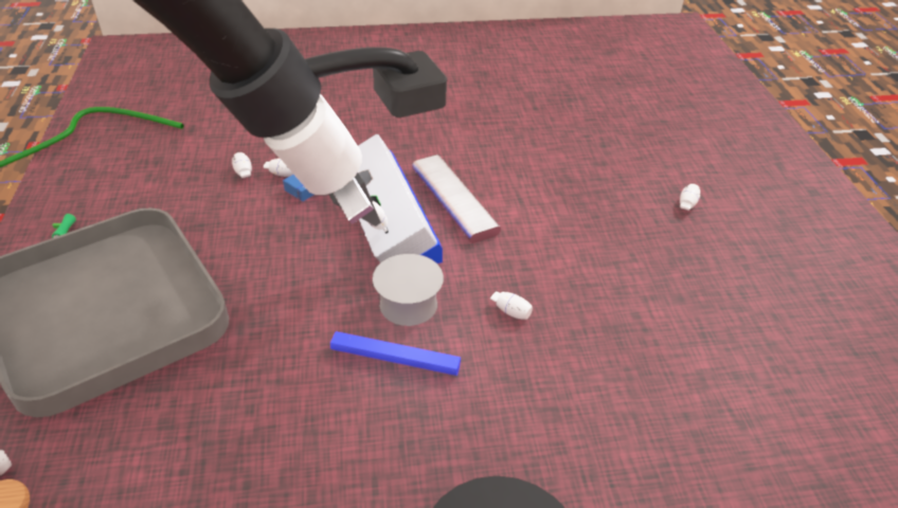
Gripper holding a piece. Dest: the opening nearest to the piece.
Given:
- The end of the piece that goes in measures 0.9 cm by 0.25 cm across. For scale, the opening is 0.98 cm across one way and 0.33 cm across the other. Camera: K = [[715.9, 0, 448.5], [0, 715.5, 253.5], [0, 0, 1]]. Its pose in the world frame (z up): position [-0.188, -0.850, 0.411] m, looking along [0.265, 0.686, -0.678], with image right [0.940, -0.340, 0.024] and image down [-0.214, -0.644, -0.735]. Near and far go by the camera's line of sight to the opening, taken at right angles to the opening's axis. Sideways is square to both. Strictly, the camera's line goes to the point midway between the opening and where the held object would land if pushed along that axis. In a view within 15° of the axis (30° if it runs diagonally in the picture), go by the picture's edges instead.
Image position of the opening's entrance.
x=385, y=229

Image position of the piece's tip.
x=384, y=228

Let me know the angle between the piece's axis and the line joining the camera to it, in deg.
44°

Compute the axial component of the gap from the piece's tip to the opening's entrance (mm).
1.9 mm

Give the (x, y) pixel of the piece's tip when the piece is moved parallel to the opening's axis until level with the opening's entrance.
x=385, y=229

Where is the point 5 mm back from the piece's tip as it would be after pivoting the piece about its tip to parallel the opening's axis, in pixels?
x=381, y=224

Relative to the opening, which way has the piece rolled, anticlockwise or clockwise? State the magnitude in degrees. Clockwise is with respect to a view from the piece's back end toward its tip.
Hard to tell from this view: probably between 21° clockwise and 13° anticlockwise. A closer look or another angle would help.

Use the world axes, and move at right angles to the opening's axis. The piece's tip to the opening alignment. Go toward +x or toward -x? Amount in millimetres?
0.0 mm

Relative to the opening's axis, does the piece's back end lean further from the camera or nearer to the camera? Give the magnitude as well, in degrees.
Hard to tell from this view: probably between 19° nearer and 11° further. I'd look again from closer, or from another side.

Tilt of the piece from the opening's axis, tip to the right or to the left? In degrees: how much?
Unclear from this view: somewhere between 9° left and 21° right. I'd look again from closer, or from another side.

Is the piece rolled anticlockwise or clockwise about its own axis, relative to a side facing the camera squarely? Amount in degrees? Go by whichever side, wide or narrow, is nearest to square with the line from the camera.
Hard to tell from this view: somewhere between 32° clockwise and 2° anticlockwise. I'd look again from closer, or from another side.

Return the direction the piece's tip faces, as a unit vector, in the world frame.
[0.44, 0.07, -0.89]

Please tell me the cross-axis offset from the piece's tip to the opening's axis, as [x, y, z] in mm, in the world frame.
[0.0, -0.1, 0.0]

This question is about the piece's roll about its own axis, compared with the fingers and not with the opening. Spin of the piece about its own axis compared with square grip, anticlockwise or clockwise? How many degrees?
Unclear from this view: probably between 25° clockwise and 9° anticlockwise. I'd look again from closer, or from another side.
